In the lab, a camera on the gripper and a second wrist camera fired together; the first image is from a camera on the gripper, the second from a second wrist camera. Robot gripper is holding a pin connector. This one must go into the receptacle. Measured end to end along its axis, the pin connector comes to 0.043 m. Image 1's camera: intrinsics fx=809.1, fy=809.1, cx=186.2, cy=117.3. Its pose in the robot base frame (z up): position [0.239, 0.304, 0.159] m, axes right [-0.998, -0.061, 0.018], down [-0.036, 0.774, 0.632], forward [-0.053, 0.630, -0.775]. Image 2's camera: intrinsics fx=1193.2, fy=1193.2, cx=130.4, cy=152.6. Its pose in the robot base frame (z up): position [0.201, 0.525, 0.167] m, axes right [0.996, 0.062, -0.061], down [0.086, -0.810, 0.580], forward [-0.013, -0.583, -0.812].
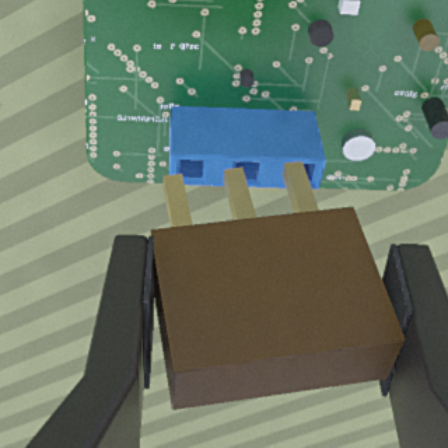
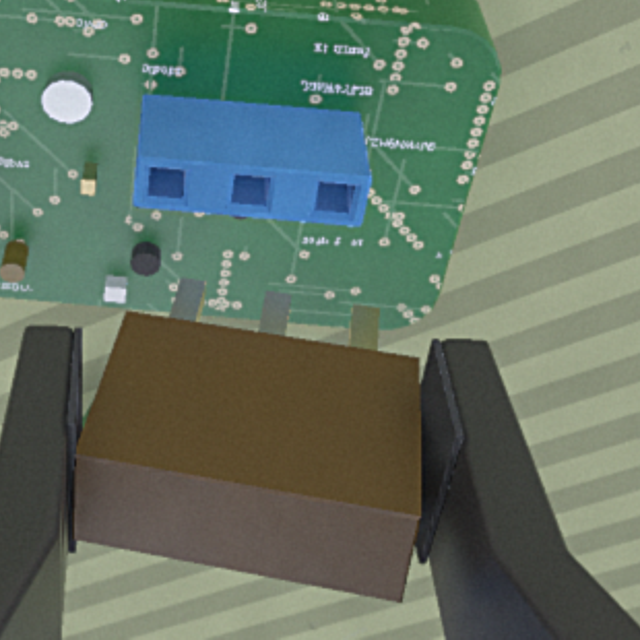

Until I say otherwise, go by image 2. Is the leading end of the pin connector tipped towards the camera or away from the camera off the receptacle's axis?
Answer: Away

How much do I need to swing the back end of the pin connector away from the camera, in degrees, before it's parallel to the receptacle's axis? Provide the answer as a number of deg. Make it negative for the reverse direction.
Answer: +8

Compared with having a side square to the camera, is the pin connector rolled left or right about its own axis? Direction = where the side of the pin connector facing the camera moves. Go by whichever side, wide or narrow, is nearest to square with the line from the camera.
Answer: Left

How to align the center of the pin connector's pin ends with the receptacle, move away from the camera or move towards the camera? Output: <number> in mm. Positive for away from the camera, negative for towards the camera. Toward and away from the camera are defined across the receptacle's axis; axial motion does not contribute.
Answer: -10.7

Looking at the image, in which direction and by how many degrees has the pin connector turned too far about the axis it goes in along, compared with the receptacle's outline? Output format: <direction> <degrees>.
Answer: counterclockwise 2

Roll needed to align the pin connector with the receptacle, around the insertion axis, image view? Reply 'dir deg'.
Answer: cw 2
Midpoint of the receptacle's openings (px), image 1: (247, 172)
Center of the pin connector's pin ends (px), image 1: (232, 174)
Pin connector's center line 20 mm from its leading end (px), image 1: (255, 258)
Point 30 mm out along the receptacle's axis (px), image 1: (259, 282)
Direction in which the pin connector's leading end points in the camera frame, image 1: [-0.16, -0.71, 0.68]
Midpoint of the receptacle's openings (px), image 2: (250, 193)
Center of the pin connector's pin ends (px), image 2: (277, 302)
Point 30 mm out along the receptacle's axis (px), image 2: (255, 343)
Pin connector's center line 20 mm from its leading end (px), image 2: (261, 395)
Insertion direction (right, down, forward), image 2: [0.06, -0.58, 0.81]
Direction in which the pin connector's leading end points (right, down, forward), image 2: [0.21, -0.47, 0.86]
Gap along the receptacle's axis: 11.3 mm
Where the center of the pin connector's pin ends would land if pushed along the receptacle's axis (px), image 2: (274, 250)
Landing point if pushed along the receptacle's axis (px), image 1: (229, 136)

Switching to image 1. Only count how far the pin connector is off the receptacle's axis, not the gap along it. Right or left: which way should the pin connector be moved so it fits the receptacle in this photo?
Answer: right
